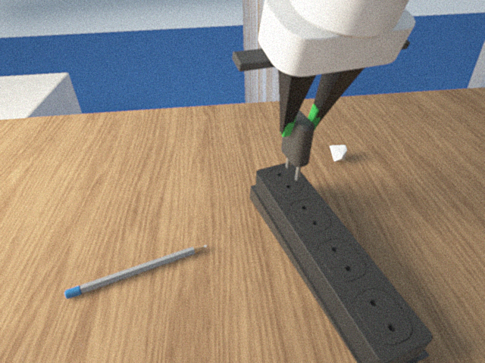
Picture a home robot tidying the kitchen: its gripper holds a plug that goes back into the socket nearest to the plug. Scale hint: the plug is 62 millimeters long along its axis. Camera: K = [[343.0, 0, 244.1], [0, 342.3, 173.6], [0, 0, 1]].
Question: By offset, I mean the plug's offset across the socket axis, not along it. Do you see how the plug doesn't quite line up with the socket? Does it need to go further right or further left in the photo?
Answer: It needs to go further left.

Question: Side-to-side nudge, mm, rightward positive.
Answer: -6.6 mm

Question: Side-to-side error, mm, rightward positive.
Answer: 6.6 mm
